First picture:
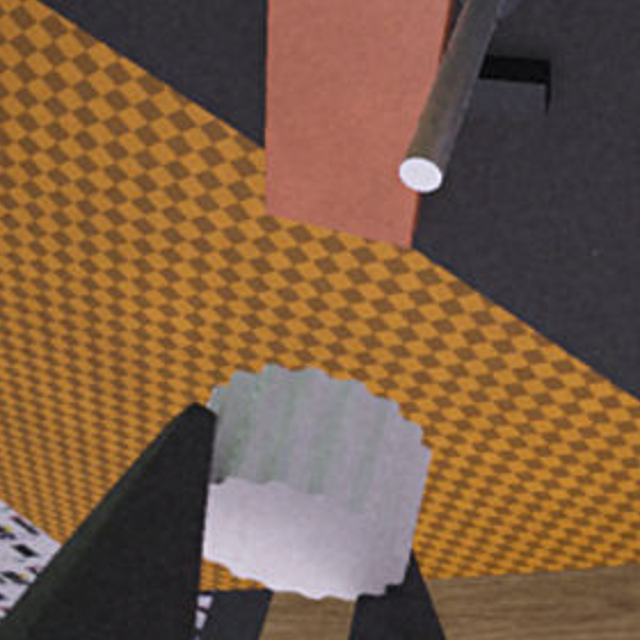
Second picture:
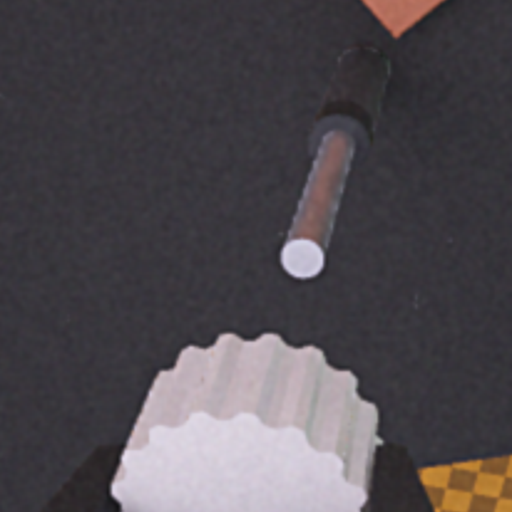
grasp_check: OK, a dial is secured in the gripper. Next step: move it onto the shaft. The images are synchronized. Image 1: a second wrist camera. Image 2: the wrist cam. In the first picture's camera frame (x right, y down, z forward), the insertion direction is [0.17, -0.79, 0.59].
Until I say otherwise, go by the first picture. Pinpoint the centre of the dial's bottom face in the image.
(317, 437)
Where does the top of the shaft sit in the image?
(420, 174)
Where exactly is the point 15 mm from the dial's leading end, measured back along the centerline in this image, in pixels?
(290, 533)
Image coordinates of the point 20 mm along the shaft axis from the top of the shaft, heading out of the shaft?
(390, 260)
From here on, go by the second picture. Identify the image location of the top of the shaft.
(302, 258)
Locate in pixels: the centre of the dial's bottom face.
(262, 436)
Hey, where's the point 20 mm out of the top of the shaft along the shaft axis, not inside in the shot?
(285, 313)
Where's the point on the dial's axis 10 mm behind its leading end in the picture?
(249, 484)
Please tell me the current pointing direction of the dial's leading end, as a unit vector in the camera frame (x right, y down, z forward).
[-0.01, -0.53, 0.85]
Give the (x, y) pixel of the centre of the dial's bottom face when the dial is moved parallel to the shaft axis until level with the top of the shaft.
(312, 257)
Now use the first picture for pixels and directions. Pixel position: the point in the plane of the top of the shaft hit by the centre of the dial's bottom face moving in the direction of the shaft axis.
(412, 168)
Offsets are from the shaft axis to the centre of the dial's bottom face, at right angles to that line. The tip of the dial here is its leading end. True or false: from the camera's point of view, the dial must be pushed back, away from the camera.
True
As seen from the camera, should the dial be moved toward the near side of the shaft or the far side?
far
